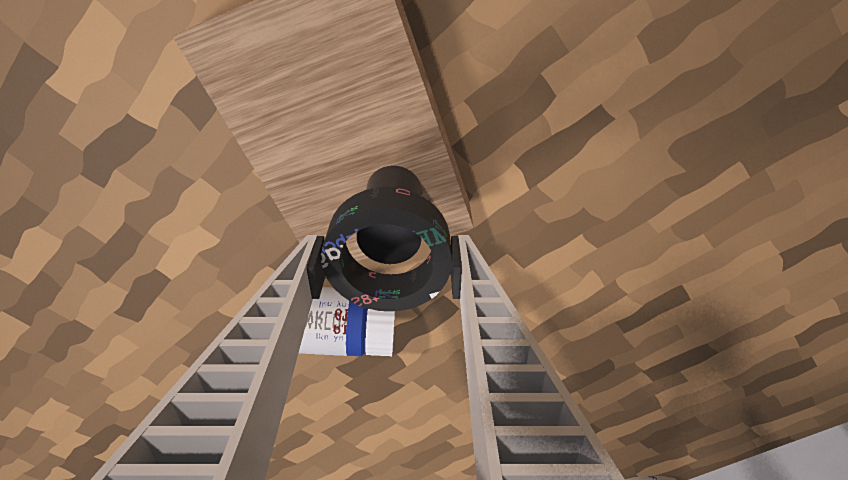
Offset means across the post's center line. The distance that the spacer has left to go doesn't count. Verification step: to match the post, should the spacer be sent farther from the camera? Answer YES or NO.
YES

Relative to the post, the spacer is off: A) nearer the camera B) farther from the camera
A

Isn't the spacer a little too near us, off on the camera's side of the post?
Yes
